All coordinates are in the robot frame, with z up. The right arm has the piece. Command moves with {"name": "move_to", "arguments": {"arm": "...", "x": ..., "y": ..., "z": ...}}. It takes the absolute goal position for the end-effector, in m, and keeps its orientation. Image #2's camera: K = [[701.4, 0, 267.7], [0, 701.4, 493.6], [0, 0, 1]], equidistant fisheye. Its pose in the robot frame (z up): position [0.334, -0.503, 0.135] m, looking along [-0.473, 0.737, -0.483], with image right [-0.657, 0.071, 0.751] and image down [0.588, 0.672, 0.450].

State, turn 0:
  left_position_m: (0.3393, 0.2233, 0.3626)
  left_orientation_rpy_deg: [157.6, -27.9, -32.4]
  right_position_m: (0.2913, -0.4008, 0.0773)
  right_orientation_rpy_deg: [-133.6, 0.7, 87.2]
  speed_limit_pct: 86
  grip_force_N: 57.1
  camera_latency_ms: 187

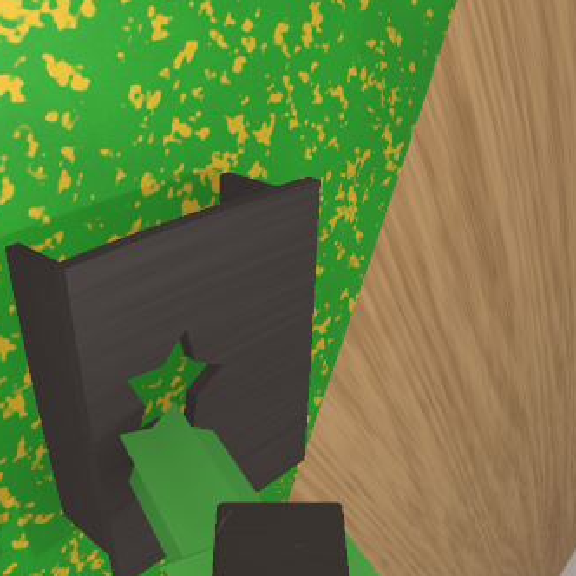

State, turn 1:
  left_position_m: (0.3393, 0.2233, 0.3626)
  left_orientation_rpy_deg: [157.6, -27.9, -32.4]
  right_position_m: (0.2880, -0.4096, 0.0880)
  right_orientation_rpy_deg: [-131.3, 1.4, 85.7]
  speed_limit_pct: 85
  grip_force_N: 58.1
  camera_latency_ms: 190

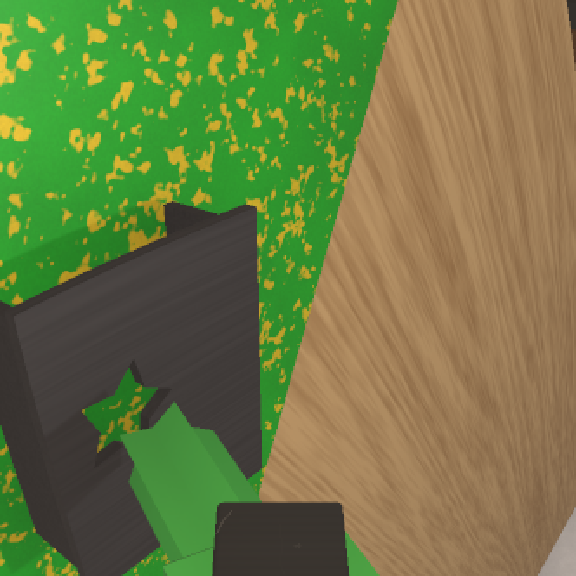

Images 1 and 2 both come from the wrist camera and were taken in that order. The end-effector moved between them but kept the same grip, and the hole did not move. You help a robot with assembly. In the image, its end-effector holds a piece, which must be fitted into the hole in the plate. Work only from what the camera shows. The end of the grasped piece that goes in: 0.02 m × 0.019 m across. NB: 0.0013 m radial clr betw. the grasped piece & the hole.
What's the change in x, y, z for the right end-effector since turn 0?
(-0.0033, -0.0088, 0.0107)
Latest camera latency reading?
190 ms
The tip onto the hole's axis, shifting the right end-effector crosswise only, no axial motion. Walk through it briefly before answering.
Now at (0.2880, -0.4096, 0.0880)
Move by (-0.0018, 0.0006, 0.0000)
x: 0.2880 - 0.0018 = 0.2862
y: -0.4096 + 0.0006 = -0.4090
z: 0.0880 + 0.0000 = 0.0880
=> {"name": "move_to", "arguments": {"arm": "right", "x": 0.2862, "y": -0.4090, "z": 0.0880}}
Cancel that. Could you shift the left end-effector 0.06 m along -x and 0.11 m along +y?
{"name": "move_to", "arguments": {"arm": "left", "x": 0.2793, "y": 0.3333, "z": 0.3626}}
